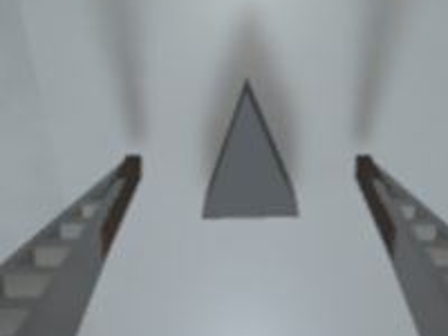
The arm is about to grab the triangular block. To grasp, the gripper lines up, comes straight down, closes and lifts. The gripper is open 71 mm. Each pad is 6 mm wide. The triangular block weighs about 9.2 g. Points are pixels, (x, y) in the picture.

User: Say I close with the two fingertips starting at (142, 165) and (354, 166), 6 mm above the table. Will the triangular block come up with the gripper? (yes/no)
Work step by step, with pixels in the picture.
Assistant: Way in: clear.
The fingers overlap it by 9 mm from their tips.
Width at the pads: 24 mm
Once gripped, the pads press on it about 20° from head-on.
Weight: about 9.2 g
Center of mass: (249, 166), 1 mm horizontally from the middle of where it's gripped
The pads can hold that.
Answer: yes
